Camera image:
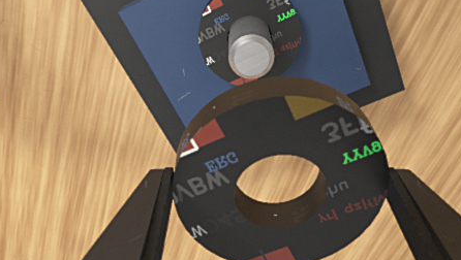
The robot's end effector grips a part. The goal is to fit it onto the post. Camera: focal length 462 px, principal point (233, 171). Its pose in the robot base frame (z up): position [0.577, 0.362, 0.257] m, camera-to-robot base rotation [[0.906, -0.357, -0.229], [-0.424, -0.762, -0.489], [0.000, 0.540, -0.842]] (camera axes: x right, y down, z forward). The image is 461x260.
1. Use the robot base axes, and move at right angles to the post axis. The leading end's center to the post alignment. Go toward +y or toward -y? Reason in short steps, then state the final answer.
Move to the right ≈ -3.0 mm, along [0.96, -0.29, 0.00]
Move further from the camera ≈ 3.9 mm, along [-0.29, -0.96, 0.00]
y: -3.0 × -0.29 + 3.9 × -0.96 = -2.9 mm
Answer: -y

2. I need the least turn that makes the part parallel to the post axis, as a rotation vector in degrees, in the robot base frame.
[-3, 0, 0]

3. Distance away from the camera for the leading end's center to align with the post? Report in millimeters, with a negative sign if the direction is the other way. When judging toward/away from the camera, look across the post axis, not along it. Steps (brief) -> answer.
Leading end at (276, 169), post at (251, 59)
Gap along the axis ≈ 82.0 mm
Pushed straight on, it lands at (258, 47)
Its miss has a component of 10.6 px nearer to the camera
Scale that way ≈ 2.69 px/mm
Offset = 10.6 / 2.69 = 3.9 mm
Answer: 3.9

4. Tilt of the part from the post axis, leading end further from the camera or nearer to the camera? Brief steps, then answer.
Leading end at (276, 169)
10 mm back along its center line: (281, 199)
If it were straight, that would be at (280, 197)
The difference has a component of 2.0 px further from the camera
At about 4.18 px/mm, that's 2.0 / 4.18 = 0.5 mm
Its back end leans asin(0.5 / 10) = 3° that way, so its leading end points nearer to the camera
Answer: nearer

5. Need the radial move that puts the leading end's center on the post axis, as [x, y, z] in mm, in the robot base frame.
[-4.0, -2.9, 0.0]
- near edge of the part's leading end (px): (266, 77)
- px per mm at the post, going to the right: 2.7
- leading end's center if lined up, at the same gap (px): (264, 186)
